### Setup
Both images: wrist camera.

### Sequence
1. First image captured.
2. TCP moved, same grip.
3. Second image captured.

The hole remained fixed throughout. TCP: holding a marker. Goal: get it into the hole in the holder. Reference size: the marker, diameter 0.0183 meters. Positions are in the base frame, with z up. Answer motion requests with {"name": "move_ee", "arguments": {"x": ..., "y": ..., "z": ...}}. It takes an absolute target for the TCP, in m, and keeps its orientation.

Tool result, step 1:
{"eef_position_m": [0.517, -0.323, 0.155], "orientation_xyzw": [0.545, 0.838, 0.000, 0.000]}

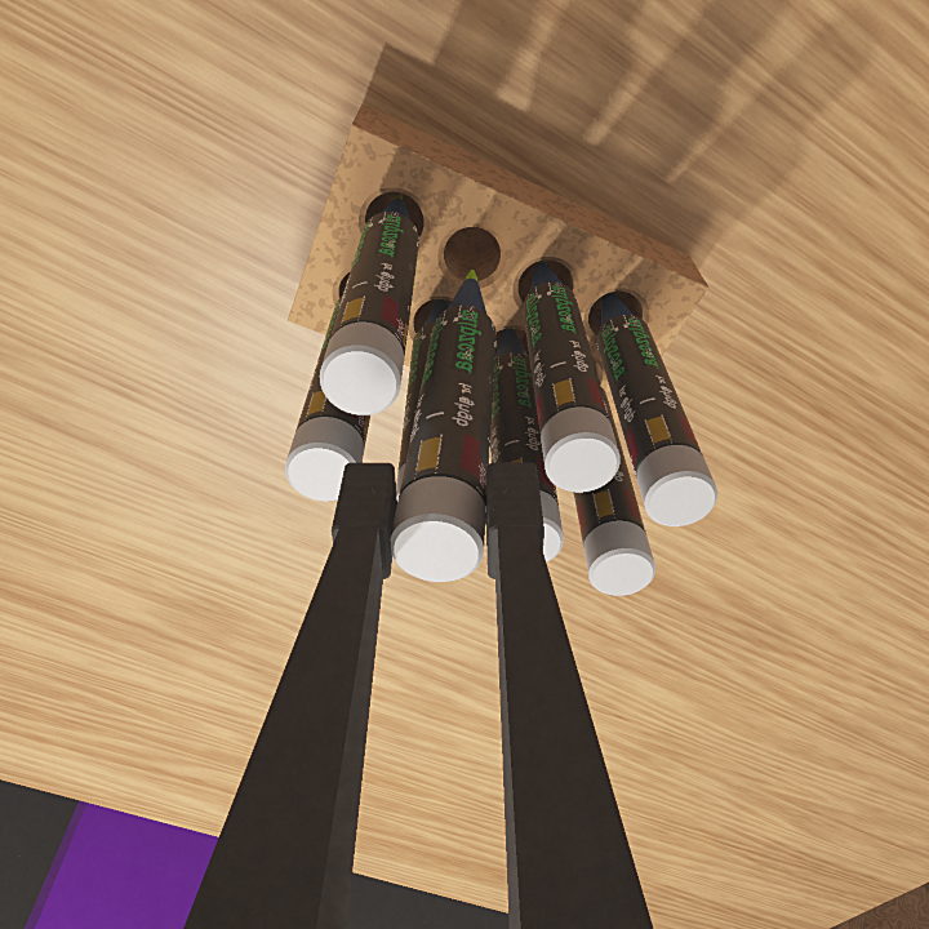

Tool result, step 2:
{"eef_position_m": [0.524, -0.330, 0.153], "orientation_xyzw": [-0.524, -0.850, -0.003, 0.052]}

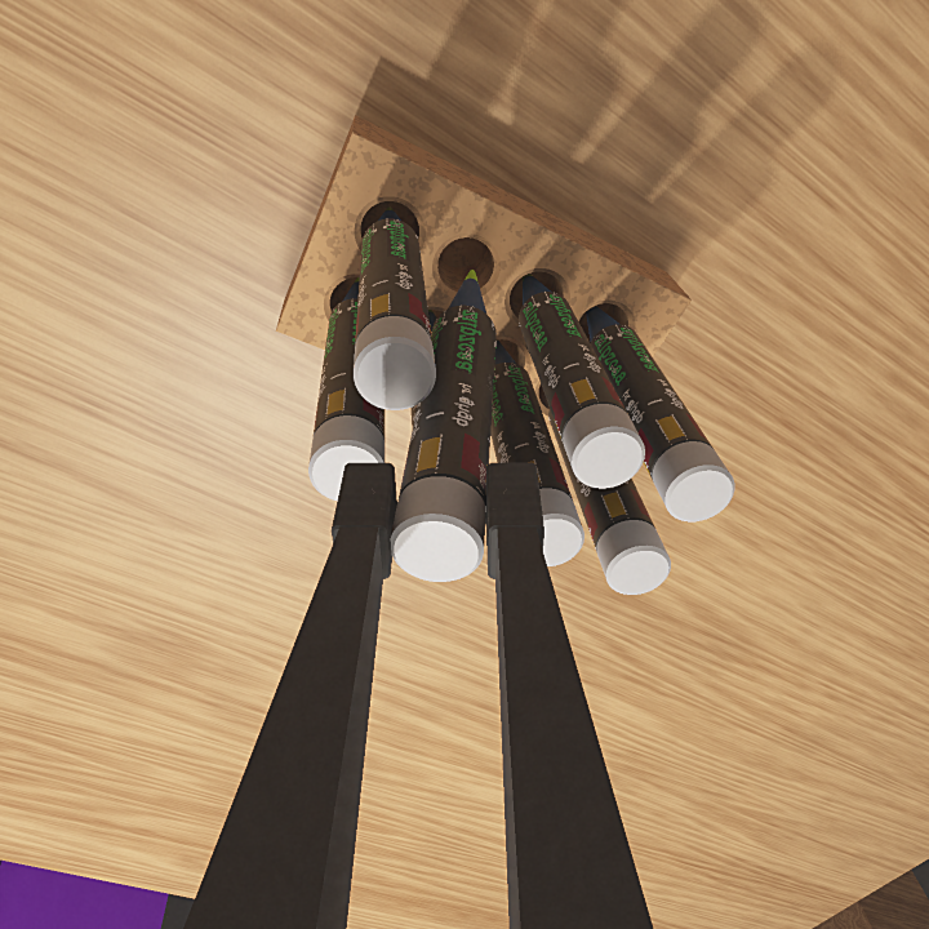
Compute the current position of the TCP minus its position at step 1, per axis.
[0.007, -0.007, -0.002]

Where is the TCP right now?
[0.524, -0.330, 0.153]
